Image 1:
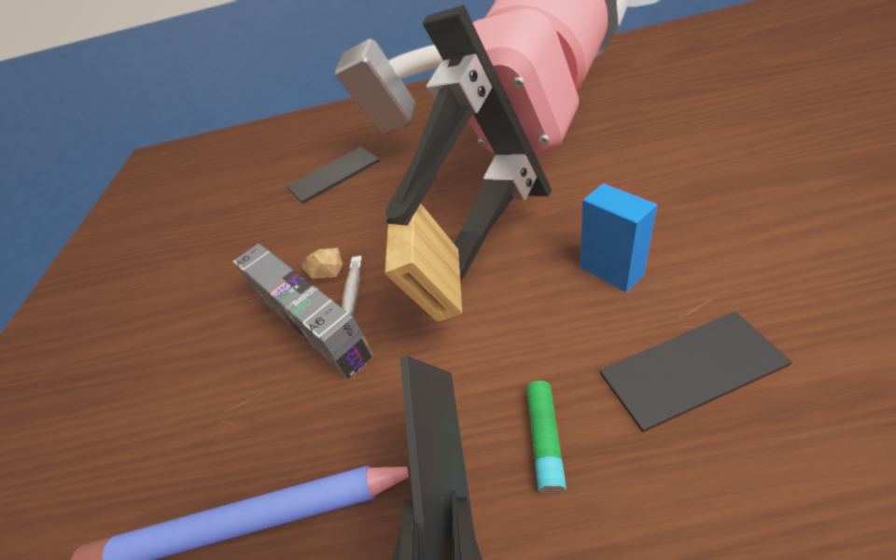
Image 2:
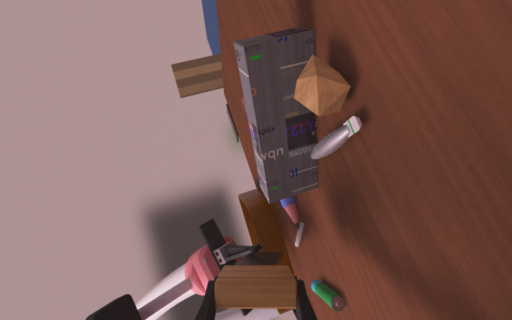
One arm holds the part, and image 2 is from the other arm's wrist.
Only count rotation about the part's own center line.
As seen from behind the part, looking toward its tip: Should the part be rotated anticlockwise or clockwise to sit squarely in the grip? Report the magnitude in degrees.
clockwise, 30°
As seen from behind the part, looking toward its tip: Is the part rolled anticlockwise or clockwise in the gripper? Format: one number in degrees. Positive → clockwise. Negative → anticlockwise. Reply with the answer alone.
-30
